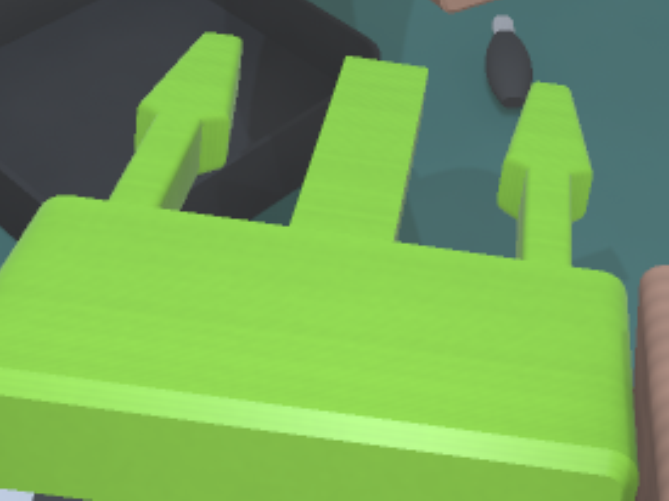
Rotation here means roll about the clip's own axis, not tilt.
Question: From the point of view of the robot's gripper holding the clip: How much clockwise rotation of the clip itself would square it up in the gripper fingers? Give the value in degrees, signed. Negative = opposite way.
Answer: -7.8
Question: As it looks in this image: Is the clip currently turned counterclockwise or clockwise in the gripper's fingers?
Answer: Clockwise
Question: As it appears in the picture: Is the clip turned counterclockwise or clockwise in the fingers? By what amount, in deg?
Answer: Clockwise, 7.8°
